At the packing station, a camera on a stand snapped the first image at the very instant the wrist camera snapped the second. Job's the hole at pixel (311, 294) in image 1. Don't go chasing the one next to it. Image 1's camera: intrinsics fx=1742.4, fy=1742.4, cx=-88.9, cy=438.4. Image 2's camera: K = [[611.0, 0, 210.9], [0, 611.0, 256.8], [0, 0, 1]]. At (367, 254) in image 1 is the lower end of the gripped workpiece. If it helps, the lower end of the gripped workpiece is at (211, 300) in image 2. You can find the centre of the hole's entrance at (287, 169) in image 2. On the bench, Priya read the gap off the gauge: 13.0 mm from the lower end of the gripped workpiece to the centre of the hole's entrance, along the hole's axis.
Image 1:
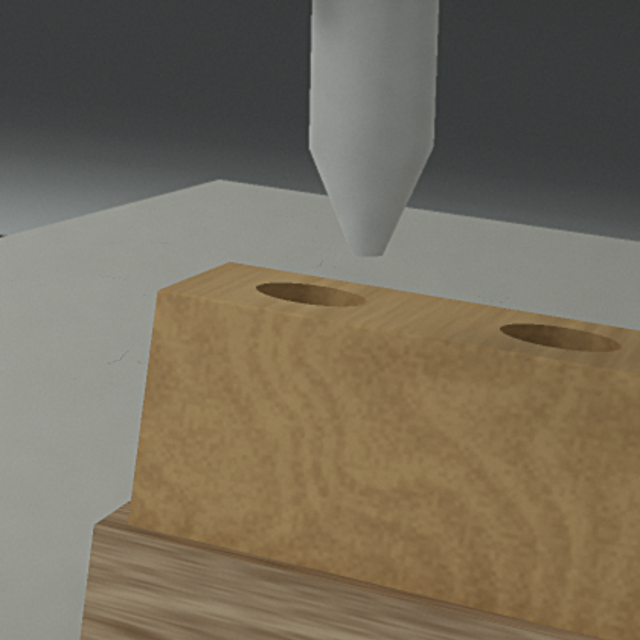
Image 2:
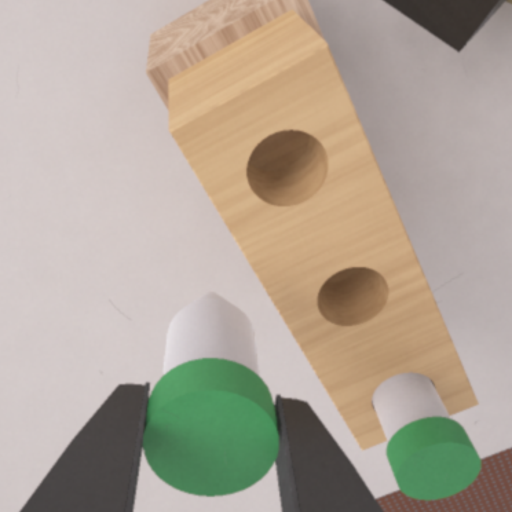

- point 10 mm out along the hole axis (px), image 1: (319, 237)
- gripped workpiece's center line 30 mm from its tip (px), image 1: (373, 55)
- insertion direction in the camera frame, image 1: [-0.08, 0.96, 0.28]
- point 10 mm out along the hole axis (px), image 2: (295, 187)
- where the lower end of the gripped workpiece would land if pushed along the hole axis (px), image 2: (208, 270)
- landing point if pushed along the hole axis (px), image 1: (354, 336)

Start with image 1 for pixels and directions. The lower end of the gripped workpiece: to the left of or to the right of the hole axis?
right

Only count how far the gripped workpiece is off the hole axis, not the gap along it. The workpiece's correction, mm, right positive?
-8 mm

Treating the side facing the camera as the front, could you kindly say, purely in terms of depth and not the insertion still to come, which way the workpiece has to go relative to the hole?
Toward the back

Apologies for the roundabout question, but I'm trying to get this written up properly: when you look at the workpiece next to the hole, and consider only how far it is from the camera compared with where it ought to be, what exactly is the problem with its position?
It's too close to the camera

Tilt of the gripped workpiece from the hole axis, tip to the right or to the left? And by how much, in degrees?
right, 7°

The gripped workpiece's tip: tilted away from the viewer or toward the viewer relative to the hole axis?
toward

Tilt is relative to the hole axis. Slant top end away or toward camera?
toward

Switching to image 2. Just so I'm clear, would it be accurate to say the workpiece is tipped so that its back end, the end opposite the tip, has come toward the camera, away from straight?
Yes

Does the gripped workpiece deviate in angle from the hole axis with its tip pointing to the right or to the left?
right

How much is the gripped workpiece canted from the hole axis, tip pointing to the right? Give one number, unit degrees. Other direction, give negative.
2
